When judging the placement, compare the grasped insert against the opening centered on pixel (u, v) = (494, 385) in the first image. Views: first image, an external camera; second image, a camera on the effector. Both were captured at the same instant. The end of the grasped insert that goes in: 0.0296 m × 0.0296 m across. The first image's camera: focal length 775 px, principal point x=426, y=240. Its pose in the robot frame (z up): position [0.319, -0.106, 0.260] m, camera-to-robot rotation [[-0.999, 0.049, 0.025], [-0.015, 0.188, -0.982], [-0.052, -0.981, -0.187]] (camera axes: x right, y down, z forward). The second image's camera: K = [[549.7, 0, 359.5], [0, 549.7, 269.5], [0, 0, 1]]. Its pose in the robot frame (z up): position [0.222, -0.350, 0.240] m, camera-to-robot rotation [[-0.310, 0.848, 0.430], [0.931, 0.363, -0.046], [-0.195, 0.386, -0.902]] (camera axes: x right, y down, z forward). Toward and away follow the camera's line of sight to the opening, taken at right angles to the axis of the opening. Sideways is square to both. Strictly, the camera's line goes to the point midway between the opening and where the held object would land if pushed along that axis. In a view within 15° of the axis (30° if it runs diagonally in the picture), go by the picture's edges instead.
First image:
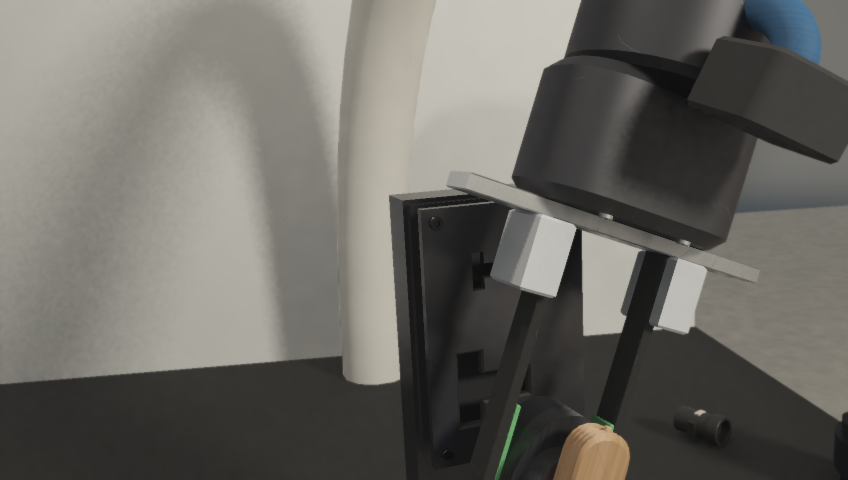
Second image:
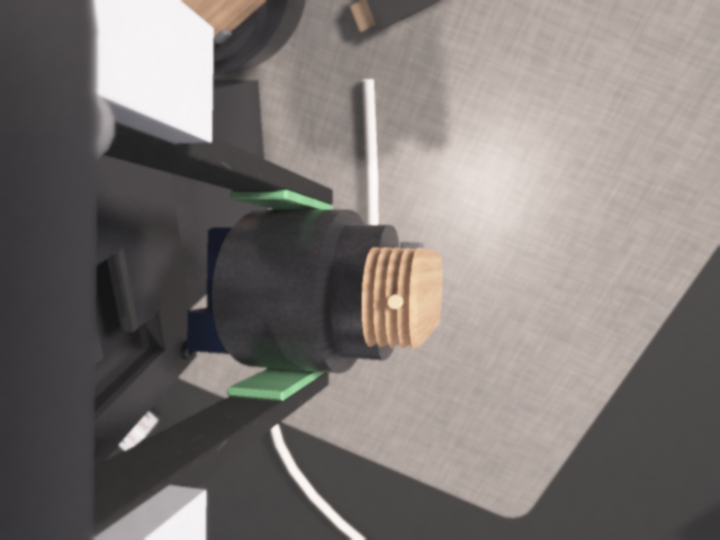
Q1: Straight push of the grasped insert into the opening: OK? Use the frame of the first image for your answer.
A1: Not yet. Swing the grasped insert's back end 4 degrees toward the bottom of the picture, pivoting on its tip. Twist it 22 degrees anticlockwise, as seen from its back end. Move the grasped insert 16 mm toward the top of the picture and 18 mm toward the viewer. Then guide it straight in.
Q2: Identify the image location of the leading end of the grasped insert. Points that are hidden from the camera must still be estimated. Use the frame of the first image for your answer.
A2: x=509, y=454
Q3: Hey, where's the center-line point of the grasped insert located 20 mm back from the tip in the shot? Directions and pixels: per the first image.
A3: x=534, y=474
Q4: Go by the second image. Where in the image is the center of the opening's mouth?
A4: x=118, y=324
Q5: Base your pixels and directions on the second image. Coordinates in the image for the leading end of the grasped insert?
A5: x=216, y=285
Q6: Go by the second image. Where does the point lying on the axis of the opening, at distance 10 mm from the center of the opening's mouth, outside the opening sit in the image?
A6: x=159, y=328
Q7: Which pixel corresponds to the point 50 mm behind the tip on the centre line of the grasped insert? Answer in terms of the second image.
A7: x=407, y=292
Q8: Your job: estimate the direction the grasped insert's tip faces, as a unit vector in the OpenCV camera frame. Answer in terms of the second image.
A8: [-0.97, -0.03, 0.23]
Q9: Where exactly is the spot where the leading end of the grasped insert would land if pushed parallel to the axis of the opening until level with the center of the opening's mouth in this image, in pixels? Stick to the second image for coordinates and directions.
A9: x=171, y=281
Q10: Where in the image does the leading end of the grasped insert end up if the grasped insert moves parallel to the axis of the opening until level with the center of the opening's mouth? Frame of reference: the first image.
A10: x=496, y=441
